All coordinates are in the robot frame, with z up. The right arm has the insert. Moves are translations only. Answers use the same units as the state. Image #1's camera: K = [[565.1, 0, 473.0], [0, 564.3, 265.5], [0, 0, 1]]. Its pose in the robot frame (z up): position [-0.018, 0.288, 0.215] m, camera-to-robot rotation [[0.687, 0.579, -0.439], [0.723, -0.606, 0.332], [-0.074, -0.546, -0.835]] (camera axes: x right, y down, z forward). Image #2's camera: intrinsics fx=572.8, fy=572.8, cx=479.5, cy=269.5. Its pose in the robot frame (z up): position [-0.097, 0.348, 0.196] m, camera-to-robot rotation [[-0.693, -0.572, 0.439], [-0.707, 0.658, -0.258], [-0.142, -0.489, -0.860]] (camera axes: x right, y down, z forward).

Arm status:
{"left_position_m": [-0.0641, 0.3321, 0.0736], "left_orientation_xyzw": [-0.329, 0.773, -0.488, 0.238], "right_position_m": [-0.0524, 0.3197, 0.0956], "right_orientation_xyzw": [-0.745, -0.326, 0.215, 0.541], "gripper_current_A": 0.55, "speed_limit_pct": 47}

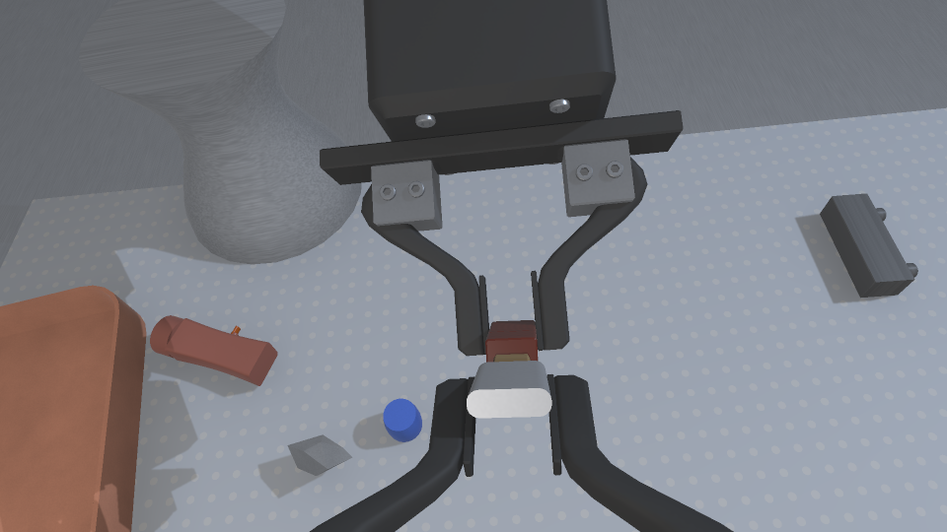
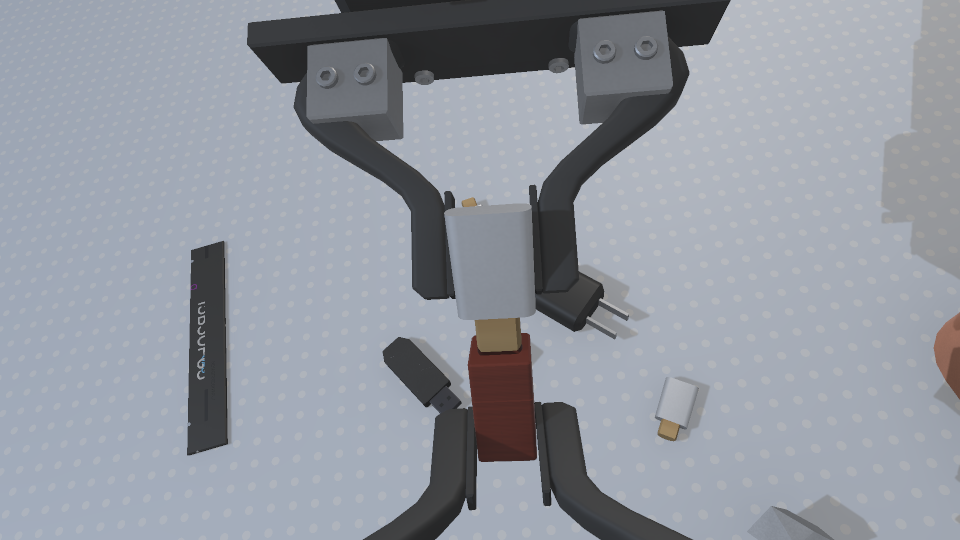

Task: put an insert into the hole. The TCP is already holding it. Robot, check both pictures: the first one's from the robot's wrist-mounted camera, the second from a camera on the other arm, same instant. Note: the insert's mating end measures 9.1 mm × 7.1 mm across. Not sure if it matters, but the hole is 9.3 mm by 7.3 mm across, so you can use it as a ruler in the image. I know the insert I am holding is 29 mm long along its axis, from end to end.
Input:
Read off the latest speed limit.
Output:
47%
